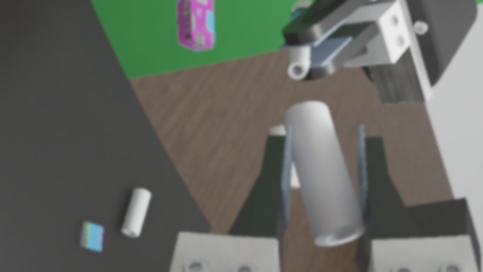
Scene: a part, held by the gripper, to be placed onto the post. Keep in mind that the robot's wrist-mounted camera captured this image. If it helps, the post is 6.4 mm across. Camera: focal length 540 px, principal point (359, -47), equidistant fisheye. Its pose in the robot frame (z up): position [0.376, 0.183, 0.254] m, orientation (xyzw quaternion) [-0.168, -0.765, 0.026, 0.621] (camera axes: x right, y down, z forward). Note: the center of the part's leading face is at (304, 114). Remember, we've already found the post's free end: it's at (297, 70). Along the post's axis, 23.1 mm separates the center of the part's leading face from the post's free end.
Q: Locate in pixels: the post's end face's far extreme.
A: (296, 78)
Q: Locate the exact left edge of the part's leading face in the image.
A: (281, 117)
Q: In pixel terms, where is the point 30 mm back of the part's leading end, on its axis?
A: (338, 228)
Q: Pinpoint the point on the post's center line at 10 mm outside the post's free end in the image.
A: (295, 84)
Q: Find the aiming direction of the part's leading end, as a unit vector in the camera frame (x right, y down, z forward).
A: [-0.29, -0.65, 0.71]
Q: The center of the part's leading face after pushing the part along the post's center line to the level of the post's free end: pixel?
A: (306, 77)
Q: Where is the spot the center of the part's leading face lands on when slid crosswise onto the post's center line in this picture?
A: (293, 106)
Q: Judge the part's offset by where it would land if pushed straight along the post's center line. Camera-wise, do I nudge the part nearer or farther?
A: nearer
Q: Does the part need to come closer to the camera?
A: Yes.
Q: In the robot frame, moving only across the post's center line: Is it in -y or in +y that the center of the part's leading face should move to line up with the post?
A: -y
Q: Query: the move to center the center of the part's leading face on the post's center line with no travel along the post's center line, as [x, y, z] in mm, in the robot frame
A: [0.4, -2.8, -1.7]
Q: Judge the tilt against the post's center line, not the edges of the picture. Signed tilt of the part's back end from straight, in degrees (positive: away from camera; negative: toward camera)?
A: +31°
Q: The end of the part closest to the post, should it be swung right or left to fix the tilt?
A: It should be swung right.
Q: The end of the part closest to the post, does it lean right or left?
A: It leans left.
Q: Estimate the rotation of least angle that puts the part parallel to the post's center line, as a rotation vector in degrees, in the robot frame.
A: [9, 4, -34]
